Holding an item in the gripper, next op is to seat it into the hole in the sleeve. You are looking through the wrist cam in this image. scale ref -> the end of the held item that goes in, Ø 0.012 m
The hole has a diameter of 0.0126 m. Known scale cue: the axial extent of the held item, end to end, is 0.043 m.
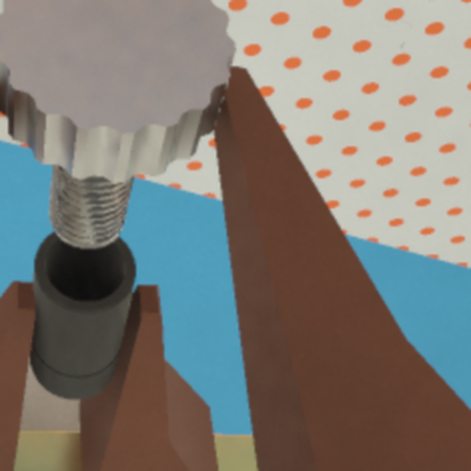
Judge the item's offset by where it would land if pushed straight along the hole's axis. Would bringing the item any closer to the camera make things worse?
No
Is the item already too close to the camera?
No
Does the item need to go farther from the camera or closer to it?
Closer to the camera, by 4.6 mm.
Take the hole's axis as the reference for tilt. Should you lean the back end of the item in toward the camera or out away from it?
away
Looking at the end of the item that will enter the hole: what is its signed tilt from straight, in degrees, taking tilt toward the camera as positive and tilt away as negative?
-1.6°
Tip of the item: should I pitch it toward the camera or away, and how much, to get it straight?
Toward, 1.6°
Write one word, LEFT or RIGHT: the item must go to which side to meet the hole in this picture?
RIGHT
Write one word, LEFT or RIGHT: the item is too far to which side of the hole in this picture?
LEFT
